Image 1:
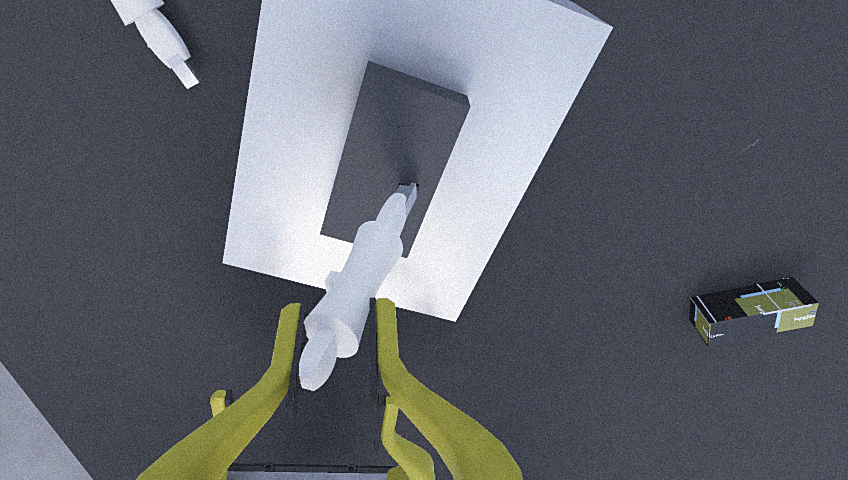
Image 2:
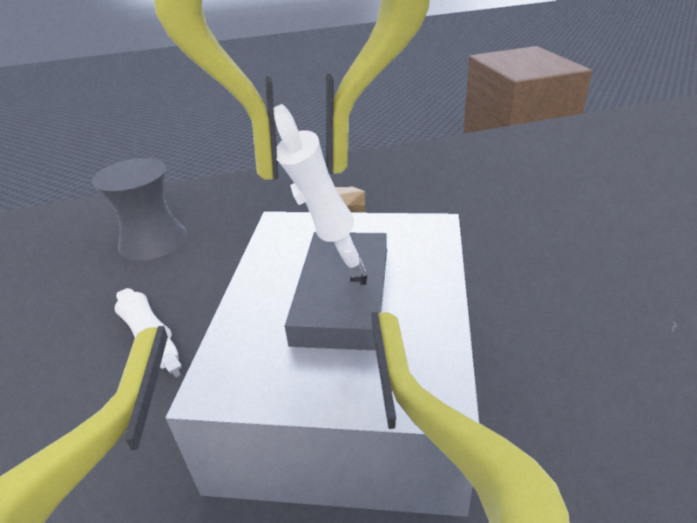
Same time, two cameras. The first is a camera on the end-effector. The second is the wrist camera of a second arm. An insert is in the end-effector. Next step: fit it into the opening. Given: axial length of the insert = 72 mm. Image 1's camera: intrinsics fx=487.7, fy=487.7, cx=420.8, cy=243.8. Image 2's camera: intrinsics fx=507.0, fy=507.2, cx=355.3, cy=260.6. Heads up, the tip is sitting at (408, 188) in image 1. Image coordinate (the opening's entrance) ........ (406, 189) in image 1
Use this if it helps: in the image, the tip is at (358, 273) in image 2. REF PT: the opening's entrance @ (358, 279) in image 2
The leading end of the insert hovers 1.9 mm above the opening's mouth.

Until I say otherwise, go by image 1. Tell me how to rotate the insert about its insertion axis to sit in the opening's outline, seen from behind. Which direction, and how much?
Clockwise, 19.6 degrees

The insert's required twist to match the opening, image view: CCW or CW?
CW

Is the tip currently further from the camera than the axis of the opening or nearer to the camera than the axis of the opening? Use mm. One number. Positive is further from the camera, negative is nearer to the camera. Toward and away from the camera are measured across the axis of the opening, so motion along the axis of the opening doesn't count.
-1.4

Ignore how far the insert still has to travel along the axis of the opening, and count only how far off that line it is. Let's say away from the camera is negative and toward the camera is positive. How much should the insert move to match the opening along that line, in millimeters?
-1.4 mm

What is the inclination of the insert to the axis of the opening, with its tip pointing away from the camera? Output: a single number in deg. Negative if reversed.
-8.3

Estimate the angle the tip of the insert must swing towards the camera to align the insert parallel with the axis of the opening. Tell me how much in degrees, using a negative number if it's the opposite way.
-8.3

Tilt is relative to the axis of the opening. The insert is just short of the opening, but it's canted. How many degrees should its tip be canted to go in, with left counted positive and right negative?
+16.8°
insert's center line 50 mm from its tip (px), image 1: (346, 306)
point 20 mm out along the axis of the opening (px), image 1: (406, 223)
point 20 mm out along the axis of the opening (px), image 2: (355, 234)
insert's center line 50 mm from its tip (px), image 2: (308, 171)
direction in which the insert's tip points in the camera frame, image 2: [0.31, 0.63, 0.71]
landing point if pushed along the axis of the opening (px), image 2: (358, 276)
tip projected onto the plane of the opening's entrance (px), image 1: (408, 185)

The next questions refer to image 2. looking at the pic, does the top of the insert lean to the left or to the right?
left

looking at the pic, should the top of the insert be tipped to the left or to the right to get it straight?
right
